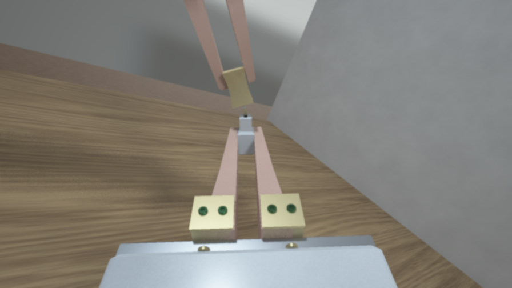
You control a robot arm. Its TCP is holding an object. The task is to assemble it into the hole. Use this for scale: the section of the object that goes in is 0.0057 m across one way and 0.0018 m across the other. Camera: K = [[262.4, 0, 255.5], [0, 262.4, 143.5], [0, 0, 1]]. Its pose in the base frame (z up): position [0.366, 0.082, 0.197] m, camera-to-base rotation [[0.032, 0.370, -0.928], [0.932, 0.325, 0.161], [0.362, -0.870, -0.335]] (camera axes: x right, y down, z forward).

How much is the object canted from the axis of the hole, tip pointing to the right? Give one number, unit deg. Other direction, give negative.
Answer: +14
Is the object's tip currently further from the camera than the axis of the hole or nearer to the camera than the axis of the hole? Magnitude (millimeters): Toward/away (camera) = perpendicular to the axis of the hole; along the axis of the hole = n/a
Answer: Unclear from this view: somewhere between 5.0 mm nearer and 5.0 mm further. A closer look or another angle would help.
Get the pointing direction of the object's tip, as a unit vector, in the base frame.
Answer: [0.01, 0.58, -0.81]
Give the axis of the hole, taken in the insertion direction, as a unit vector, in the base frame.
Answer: [0.00, 0.37, -0.93]
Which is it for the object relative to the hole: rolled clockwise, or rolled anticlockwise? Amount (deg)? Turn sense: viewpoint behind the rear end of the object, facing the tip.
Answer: Can't tell exactly from this view: somewhere between 44° clockwise and 8° anticlockwise. I'd look again from closer, or from another side.
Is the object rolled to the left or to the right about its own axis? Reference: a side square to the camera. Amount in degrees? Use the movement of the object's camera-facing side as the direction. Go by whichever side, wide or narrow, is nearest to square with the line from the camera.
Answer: Can't tell exactly from this view: probably between 8° left and 44° right. A closer look or another angle would help.
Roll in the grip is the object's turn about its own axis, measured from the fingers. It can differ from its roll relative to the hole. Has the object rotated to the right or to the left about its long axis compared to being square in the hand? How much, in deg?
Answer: Hard to tell from this view: probably between 7° left and 44° right. A closer look or another angle would help.
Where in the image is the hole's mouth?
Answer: (245,116)
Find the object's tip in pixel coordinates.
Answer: (245,114)
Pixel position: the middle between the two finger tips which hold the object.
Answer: (238,85)
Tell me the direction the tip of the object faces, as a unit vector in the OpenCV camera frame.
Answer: [0.25, 0.90, 0.35]
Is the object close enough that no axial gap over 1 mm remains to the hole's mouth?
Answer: yes
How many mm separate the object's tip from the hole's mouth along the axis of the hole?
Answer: 0.4 mm
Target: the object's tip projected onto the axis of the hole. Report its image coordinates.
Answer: (245,115)
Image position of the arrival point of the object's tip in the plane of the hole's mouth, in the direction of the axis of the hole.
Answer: (245,114)
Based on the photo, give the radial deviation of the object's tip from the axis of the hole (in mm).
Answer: 3.9
